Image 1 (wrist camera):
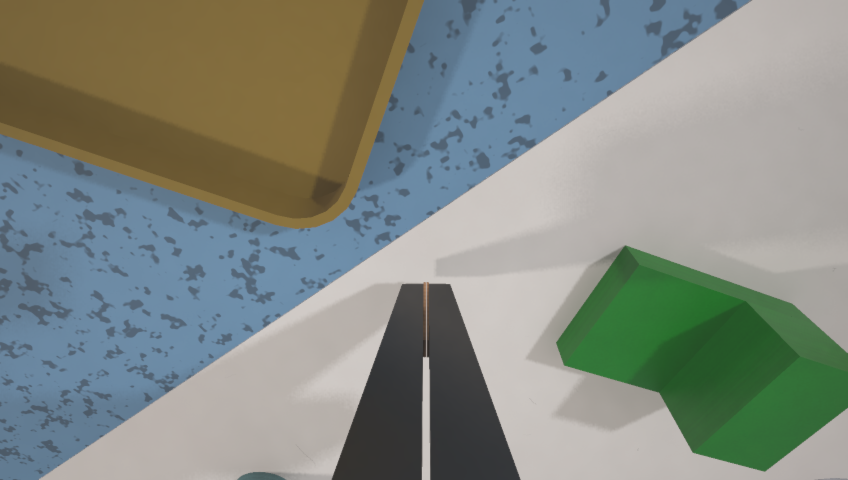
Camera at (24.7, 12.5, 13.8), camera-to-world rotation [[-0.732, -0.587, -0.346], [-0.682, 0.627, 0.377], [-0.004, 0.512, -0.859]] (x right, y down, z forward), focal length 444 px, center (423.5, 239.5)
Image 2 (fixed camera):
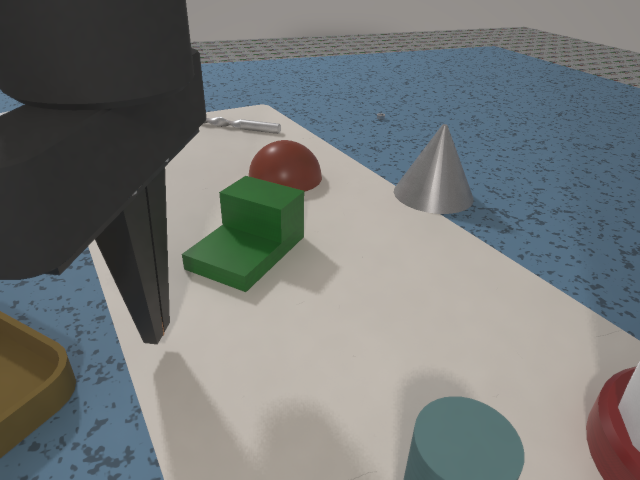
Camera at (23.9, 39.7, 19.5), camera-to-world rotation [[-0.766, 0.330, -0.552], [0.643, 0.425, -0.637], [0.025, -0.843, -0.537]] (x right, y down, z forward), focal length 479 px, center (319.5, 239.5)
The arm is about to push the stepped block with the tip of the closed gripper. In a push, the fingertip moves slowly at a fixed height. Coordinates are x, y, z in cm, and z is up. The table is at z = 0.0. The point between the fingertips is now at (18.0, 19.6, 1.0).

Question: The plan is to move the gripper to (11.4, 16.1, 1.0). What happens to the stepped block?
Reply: It slides along with almost no turn.
